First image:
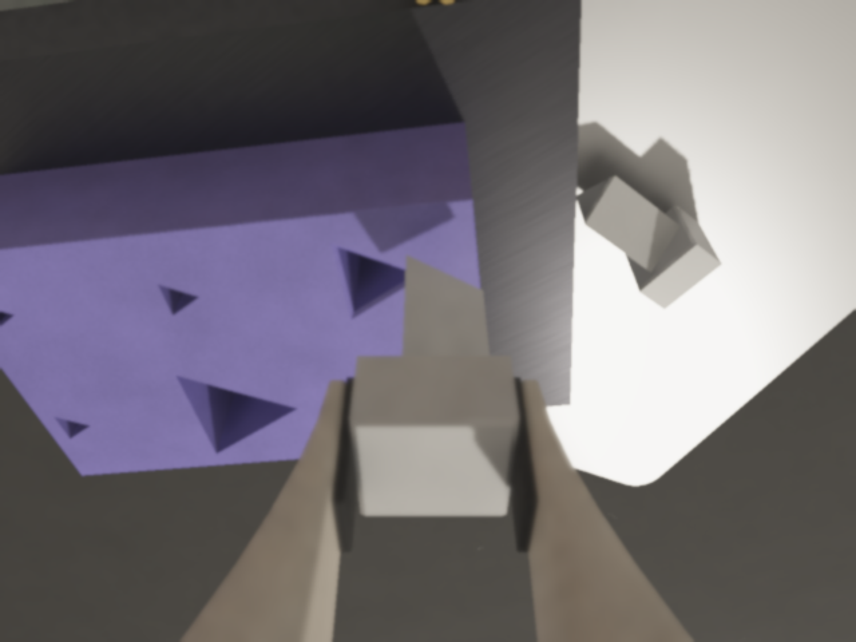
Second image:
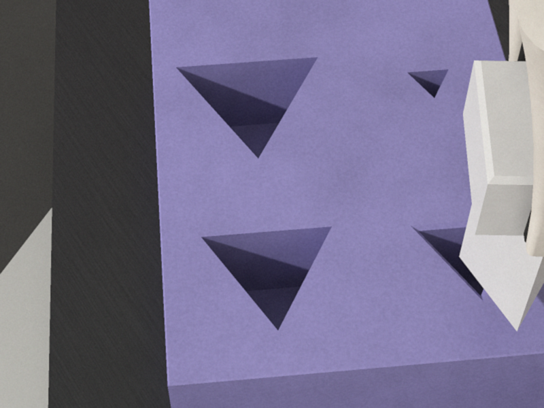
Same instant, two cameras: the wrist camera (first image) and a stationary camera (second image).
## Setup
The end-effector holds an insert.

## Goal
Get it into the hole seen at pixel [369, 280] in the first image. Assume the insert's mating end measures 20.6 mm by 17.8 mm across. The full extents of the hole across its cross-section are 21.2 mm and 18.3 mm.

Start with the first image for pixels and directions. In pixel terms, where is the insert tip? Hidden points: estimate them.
[432, 288]

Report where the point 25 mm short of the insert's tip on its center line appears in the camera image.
[433, 362]

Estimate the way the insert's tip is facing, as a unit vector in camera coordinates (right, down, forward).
[0.00, -0.65, 0.76]

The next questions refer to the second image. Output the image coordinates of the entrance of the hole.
[470, 247]

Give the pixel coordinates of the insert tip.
[510, 283]

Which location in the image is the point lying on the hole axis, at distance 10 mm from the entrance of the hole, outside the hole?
[476, 221]

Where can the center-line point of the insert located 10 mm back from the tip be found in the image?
[518, 256]

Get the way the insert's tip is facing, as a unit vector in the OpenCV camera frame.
[0.00, 0.59, 0.81]

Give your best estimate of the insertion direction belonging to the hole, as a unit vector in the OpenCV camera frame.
[0.00, 0.59, 0.81]

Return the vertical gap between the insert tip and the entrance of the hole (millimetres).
10.3 mm

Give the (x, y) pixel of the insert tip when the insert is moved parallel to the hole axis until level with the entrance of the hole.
[502, 309]

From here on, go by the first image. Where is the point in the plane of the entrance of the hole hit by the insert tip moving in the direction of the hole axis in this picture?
[432, 262]

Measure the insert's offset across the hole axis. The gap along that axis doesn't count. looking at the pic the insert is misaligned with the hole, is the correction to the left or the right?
to the left

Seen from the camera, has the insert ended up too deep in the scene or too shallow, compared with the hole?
Too shallow

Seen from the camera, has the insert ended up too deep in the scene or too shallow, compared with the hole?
Too shallow

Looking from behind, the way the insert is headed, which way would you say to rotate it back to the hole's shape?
Counterclockwise.

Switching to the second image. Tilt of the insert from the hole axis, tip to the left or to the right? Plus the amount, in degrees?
0.0°
